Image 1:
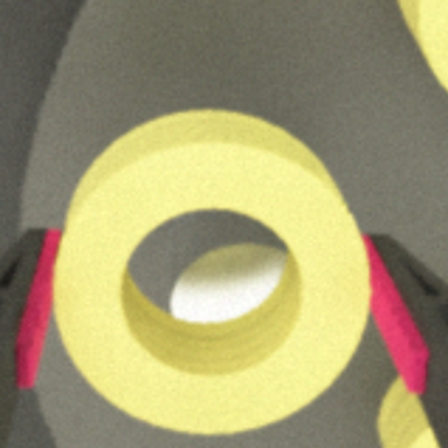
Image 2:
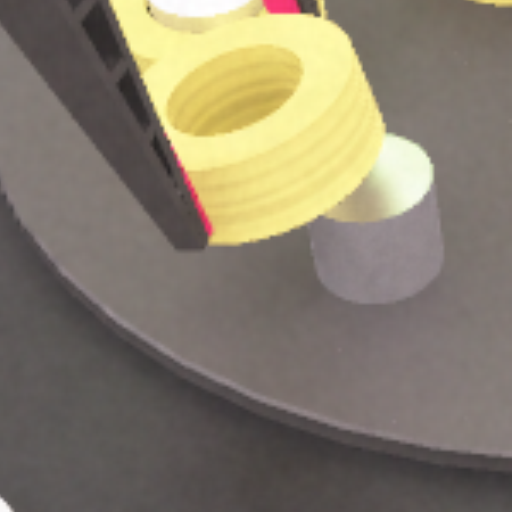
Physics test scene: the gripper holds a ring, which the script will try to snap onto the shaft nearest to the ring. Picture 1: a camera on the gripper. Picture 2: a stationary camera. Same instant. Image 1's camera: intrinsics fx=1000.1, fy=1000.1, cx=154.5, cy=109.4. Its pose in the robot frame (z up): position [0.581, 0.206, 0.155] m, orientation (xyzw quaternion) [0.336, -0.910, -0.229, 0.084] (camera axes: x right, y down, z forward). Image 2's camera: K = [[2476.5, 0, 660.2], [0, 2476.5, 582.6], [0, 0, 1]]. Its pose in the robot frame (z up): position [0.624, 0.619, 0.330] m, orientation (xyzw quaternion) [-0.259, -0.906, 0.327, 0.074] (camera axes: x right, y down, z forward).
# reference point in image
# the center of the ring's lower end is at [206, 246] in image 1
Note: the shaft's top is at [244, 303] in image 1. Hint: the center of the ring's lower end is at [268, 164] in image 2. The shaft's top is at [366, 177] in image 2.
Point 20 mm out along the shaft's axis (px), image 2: [352, 94]
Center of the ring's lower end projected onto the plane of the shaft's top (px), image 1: [204, 227]
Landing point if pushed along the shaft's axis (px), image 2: [273, 186]
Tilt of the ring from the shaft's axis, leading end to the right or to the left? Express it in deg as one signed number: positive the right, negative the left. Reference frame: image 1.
-1
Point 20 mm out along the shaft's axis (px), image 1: [254, 385]
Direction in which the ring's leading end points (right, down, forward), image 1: [0.00, -0.26, 0.97]
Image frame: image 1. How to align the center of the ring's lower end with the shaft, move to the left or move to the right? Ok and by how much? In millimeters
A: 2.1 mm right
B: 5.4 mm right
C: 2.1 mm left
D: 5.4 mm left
B
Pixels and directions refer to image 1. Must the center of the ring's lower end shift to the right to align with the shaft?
Yes
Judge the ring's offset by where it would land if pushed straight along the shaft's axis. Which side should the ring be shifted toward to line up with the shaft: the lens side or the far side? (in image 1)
the far side
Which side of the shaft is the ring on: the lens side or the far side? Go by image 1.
the lens side
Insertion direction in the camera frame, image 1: [0.00, -0.47, 0.88]
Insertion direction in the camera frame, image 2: [0.04, 0.63, 0.77]
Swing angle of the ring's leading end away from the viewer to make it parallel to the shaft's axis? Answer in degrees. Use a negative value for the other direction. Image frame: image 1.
-13
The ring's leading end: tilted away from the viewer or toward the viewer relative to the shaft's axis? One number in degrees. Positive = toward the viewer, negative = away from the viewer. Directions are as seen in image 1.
-13
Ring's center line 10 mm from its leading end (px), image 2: [248, 121]
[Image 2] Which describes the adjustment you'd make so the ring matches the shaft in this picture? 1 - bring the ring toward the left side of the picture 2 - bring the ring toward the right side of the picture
2
